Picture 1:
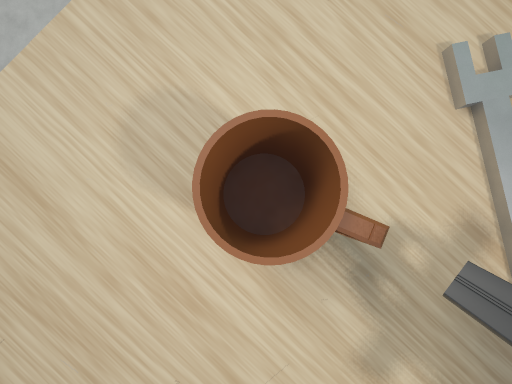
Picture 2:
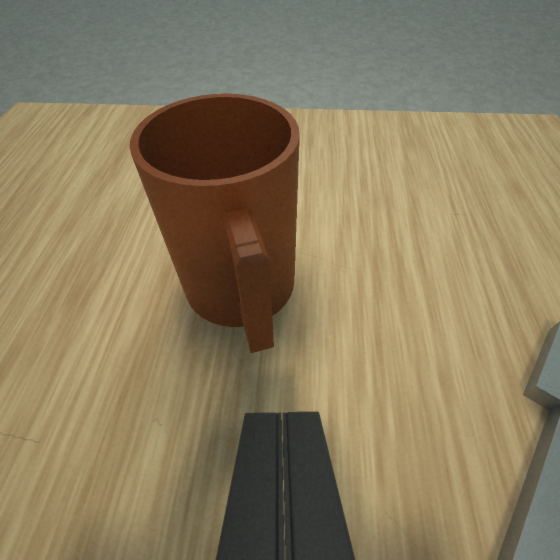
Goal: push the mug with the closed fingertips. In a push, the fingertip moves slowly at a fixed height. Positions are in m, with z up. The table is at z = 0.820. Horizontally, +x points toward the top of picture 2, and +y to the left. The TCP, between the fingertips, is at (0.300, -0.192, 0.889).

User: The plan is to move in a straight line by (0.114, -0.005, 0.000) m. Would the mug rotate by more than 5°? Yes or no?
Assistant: Yes

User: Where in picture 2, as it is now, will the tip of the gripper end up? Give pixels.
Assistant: (291, 190)

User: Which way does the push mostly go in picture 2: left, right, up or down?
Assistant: up

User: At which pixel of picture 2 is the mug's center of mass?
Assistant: (233, 237)

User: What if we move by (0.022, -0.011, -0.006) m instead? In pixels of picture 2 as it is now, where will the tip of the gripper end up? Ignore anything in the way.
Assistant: (312, 368)

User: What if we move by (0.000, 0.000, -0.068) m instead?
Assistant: (283, 471)
